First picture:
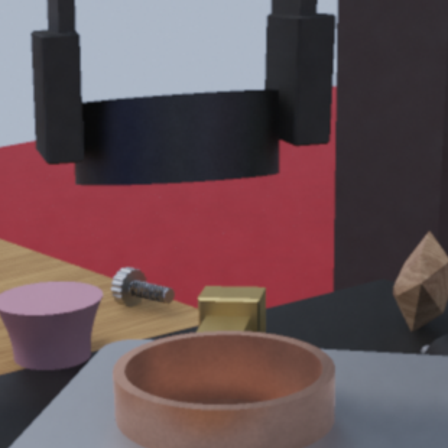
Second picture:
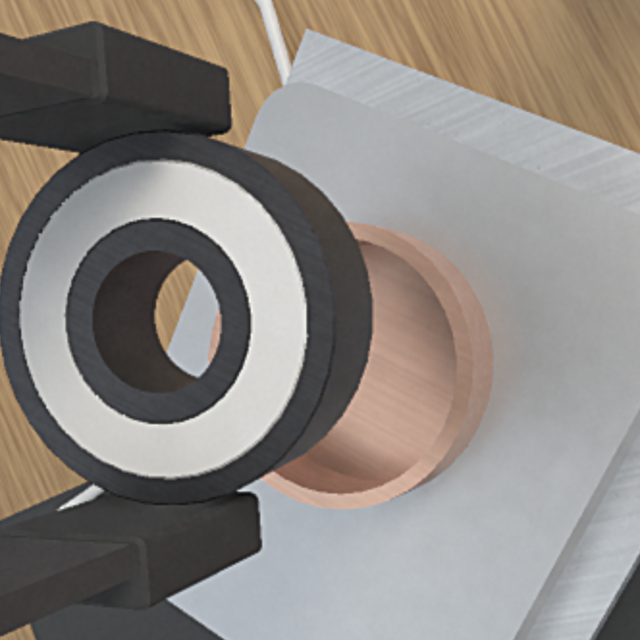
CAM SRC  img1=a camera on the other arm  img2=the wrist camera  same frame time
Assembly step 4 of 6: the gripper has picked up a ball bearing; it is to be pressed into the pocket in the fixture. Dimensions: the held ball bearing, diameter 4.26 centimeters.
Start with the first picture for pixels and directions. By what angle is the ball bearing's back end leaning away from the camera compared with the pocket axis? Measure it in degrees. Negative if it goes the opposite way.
+8.5

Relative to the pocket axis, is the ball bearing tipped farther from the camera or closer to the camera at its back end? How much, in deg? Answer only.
8.5° farther

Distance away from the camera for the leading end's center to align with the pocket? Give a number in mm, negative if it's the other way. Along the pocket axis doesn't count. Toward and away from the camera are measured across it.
-0.7

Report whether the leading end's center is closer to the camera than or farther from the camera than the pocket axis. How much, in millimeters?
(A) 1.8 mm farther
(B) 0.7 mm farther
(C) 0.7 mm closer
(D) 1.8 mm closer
B
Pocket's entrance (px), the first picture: (221, 366)
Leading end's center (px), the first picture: (175, 178)
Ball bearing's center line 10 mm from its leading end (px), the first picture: (174, 130)
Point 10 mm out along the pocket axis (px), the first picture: (220, 324)
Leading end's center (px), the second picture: (211, 317)
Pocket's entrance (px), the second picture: (331, 367)
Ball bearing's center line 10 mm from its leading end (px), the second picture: (179, 320)
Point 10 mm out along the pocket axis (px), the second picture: (306, 369)
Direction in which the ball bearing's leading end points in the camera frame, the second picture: [0.36, -0.14, 0.92]
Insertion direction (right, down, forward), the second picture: [0.49, -0.09, 0.87]
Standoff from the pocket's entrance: 43.2 mm
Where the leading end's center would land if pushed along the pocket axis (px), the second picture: (344, 317)
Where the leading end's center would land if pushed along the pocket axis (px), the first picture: (182, 366)
